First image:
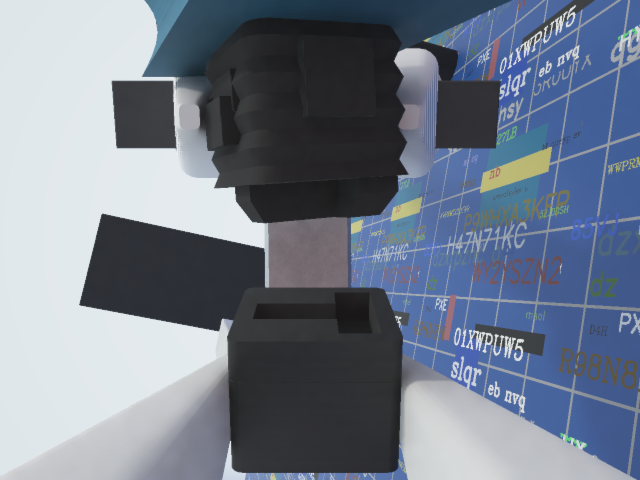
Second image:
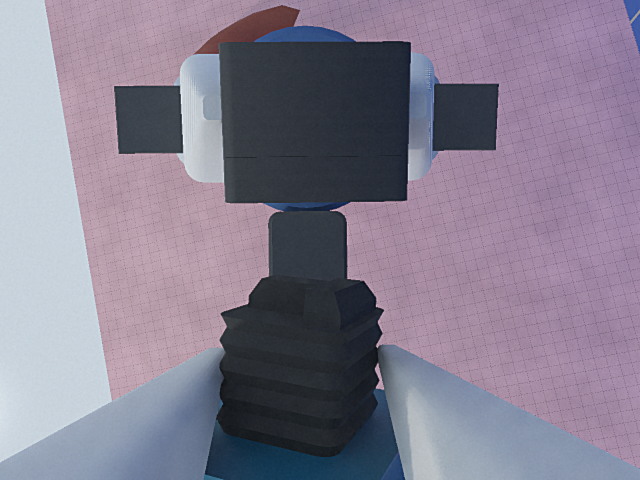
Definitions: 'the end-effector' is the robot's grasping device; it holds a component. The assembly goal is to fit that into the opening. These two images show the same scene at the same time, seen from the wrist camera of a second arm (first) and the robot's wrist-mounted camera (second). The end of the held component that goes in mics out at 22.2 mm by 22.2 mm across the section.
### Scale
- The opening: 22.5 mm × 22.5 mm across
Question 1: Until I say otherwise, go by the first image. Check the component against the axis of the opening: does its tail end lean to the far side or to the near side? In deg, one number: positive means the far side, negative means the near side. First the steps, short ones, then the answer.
If it were straight, the component would be seen about 80° from end-on
It's seen about 87° from end-on
Its tail end leans 87 - 80 = 7° to the far side, so its leading end points to the near side
Answer: 7

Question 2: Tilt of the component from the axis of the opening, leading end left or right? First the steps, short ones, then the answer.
Leading end at (308, 218)
30 mm back along its center line: (295, 36)
If it were straight, that would be at (307, 30)
The difference has a component of 12.4 px left
At about 6.22 px/mm, that's 12.4 / 6.22 = 2.0 mm
Its tail end leans asin(2.0 / 30) = 4° that way, so its leading end points right
Answer: right

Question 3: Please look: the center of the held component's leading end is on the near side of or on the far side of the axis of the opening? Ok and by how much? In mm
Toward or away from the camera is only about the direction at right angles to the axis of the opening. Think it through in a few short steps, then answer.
Leading end at (308, 218), opening at (315, 310)
Gap along the axis ≈ 18.9 mm
Pushed straight in, it lands at (308, 323)
Its miss has a component of 12.8 px to the near side
Scale that way ≈ 1.94 px/mm
Offset = 12.8 / 1.94 = 6.6 mm
Answer: near side, 6.6 mm

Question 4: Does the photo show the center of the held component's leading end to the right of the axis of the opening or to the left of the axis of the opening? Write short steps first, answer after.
Leading end at (308, 218), opening at (315, 310)
Gap along the axis ≈ 18.9 mm
Pushed straight in, it lands at (308, 323)
Its miss has a component of 6.8 px left
Scale that way ≈ 5.51 px/mm
Offset = 6.8 / 5.51 = 1.2 mm
Answer: left

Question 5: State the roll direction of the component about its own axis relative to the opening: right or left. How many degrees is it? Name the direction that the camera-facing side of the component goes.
right, 24°

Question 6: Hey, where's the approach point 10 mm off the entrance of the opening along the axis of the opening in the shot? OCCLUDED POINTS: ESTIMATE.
(315, 259)

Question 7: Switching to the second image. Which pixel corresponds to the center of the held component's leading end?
(308, 281)

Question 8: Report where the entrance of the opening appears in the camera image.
(314, 191)

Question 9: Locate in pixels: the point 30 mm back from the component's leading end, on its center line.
(300, 427)

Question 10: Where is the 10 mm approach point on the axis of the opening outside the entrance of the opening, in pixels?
(314, 244)

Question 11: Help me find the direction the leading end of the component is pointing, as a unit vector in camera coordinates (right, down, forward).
[0.06, -1.00, -0.07]

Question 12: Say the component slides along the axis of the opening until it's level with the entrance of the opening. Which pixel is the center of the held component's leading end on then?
(307, 186)

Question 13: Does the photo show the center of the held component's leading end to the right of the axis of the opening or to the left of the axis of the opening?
left

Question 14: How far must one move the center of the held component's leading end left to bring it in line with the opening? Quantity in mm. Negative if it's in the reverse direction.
-1.3

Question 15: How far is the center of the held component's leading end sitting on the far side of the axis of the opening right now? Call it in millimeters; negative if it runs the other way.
6.6

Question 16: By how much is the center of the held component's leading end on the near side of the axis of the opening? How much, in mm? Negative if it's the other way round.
-6.6
